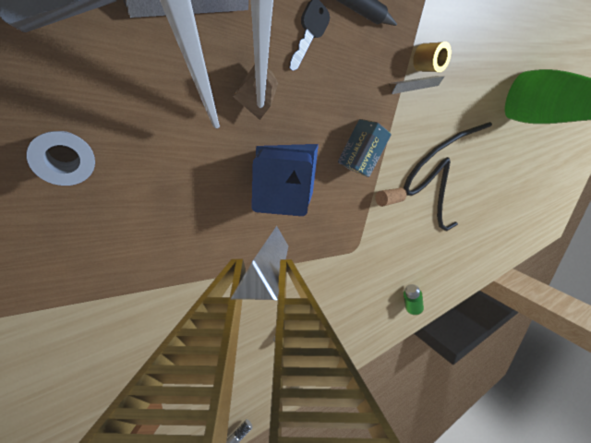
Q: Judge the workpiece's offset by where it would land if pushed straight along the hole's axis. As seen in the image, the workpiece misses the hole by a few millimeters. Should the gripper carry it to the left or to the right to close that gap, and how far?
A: To the right, 4.5 mm
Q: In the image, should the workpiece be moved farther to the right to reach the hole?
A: Yes
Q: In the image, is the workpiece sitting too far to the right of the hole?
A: No
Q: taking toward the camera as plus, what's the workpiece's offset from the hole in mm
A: -3.0 mm
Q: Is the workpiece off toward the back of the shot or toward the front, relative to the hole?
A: Toward the back
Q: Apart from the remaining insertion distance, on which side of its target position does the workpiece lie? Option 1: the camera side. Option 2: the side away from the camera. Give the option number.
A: 2
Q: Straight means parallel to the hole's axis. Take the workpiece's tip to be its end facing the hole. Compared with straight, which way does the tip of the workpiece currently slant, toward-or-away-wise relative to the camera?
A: Away from the camera
